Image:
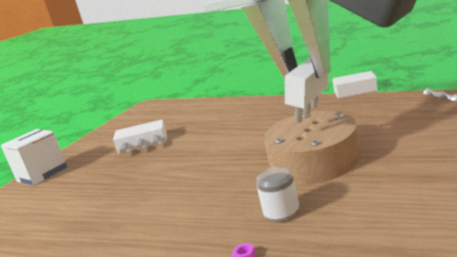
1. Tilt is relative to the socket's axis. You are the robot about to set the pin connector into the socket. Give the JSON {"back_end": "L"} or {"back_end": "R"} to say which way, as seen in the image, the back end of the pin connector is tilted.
{"back_end": "R"}
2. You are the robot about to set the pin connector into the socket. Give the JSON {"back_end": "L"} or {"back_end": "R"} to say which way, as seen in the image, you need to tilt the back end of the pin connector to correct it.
{"back_end": "L"}
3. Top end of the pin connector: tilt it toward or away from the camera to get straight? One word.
away
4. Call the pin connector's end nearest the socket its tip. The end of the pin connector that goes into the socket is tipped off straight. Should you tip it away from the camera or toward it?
toward
